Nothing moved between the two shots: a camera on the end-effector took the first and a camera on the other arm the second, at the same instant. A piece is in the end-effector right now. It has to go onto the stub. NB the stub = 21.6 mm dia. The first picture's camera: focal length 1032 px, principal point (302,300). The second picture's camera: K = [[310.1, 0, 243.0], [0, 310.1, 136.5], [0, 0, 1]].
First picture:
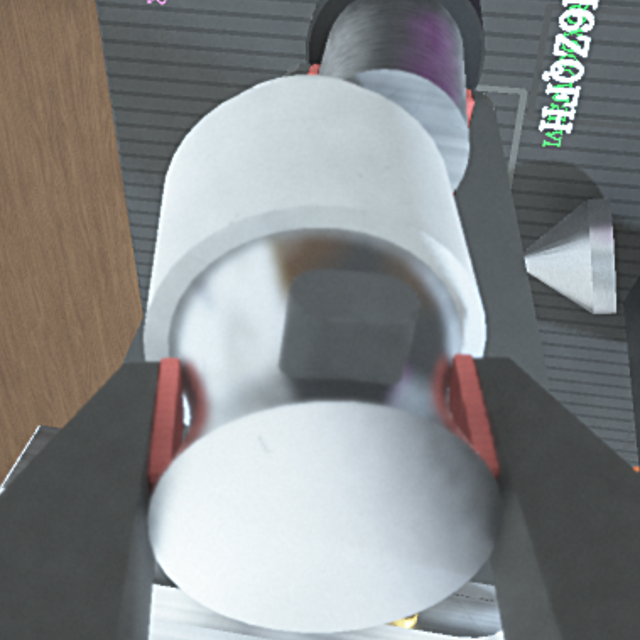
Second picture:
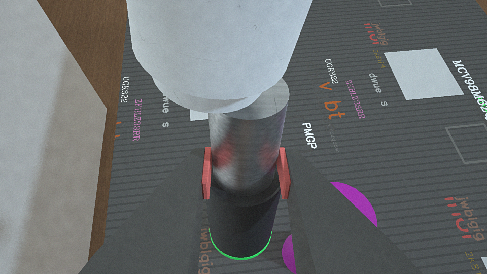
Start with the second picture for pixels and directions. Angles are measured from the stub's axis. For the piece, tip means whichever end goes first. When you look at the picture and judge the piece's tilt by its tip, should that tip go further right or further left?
The tip should go further right.
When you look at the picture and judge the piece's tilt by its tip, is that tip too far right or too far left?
The tip is too far left.
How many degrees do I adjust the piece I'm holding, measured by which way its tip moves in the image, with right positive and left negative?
8.5°
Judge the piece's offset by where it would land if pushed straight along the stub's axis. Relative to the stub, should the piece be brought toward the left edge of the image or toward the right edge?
It should be brought toward the right edge.
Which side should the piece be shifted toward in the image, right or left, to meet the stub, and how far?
Right, 9.5 mm
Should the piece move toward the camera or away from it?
away
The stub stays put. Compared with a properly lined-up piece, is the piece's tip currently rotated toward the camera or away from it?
The tip is rotated 4.7° away from the camera.
